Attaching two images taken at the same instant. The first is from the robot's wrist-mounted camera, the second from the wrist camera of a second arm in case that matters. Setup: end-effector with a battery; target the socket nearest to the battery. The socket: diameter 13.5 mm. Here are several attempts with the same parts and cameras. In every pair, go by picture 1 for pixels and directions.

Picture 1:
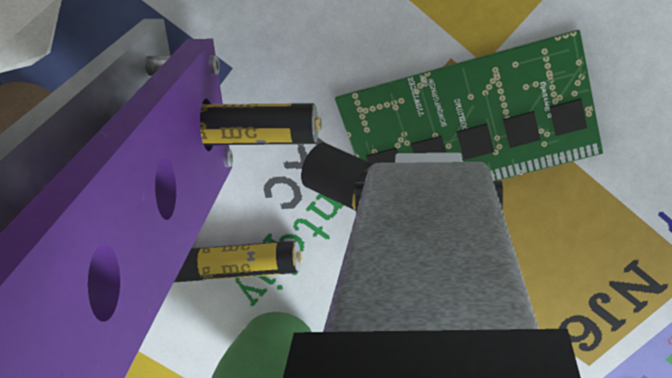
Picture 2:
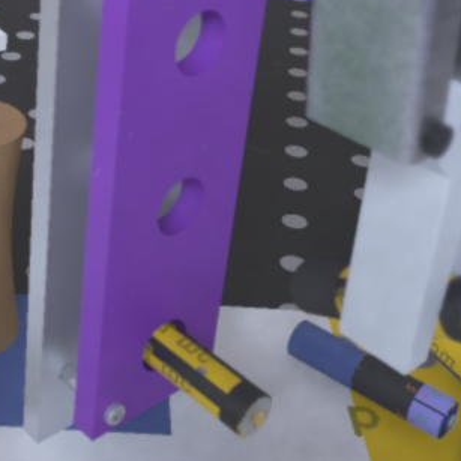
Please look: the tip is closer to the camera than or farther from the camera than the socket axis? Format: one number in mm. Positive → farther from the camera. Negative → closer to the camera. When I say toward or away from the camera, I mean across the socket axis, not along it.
0.6
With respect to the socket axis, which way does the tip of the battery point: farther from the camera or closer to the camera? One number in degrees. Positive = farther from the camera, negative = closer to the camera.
23
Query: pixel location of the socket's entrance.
(166, 188)

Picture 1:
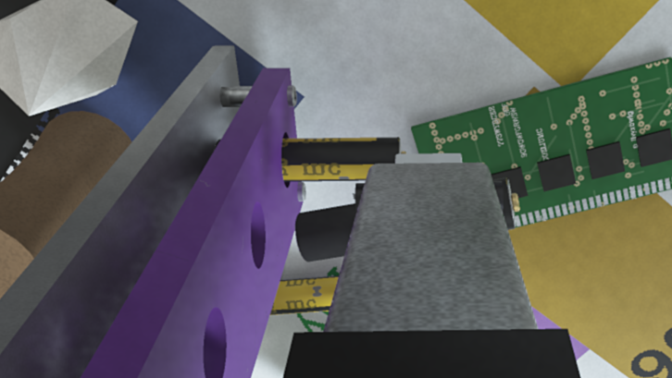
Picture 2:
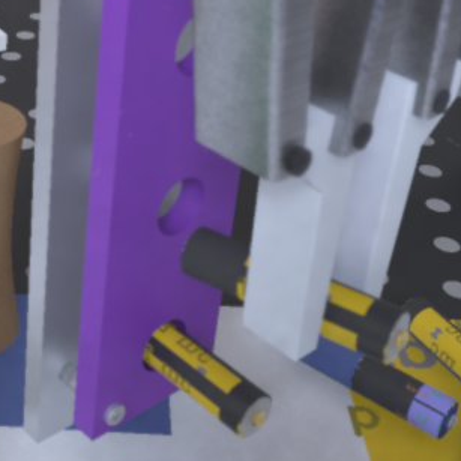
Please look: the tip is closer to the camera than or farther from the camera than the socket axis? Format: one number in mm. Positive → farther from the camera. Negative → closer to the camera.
6.0
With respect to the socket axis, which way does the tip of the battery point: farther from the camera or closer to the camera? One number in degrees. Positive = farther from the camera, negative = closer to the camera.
8
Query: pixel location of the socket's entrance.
(258, 235)

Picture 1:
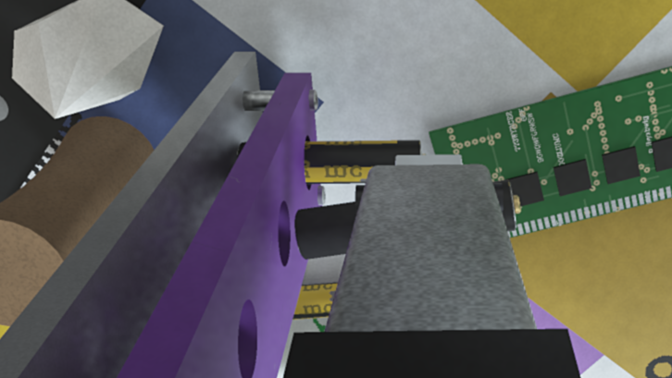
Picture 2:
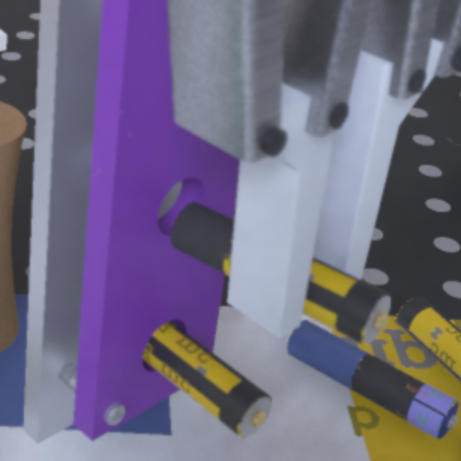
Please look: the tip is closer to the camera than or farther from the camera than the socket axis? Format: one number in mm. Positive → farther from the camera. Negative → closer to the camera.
2.7
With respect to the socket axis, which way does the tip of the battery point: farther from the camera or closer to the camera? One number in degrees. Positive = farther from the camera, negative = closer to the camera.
5
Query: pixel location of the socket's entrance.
(284, 233)

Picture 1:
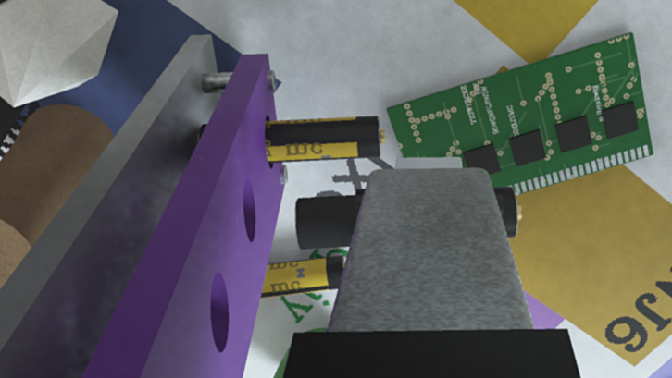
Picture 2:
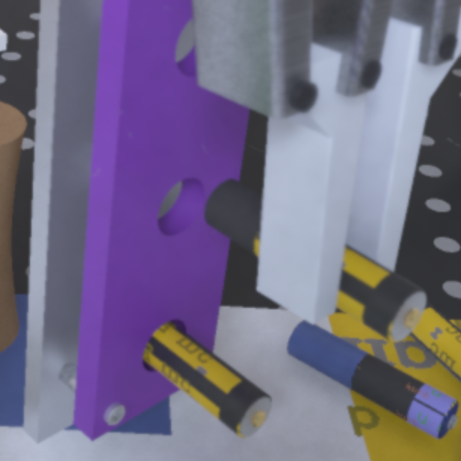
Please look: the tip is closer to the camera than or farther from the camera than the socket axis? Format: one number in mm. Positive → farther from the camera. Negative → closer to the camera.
-6.0
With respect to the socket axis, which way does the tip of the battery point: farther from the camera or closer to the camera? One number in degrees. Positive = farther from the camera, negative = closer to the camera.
0
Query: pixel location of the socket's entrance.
(249, 210)

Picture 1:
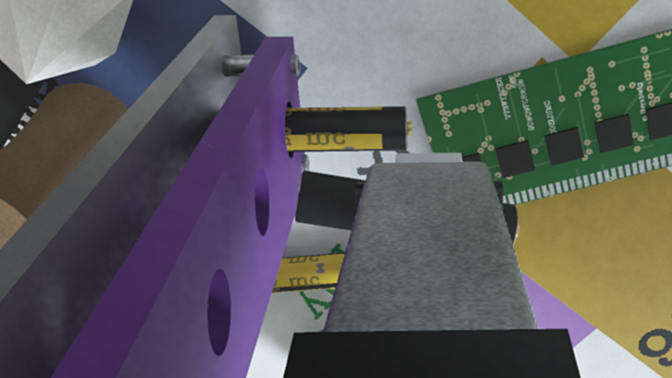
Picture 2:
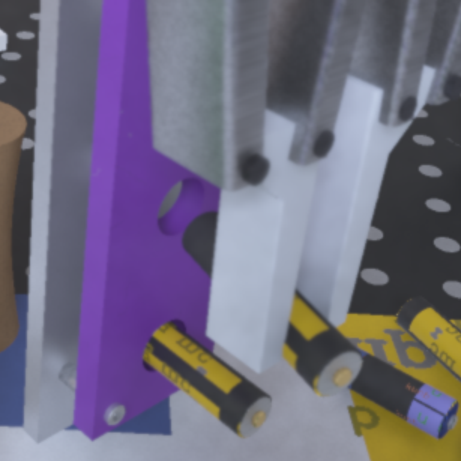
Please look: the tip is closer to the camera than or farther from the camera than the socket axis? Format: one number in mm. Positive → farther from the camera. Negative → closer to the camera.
2.2
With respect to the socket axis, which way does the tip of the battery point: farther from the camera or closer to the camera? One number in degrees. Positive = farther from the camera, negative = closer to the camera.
-8
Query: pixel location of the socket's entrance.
(262, 201)
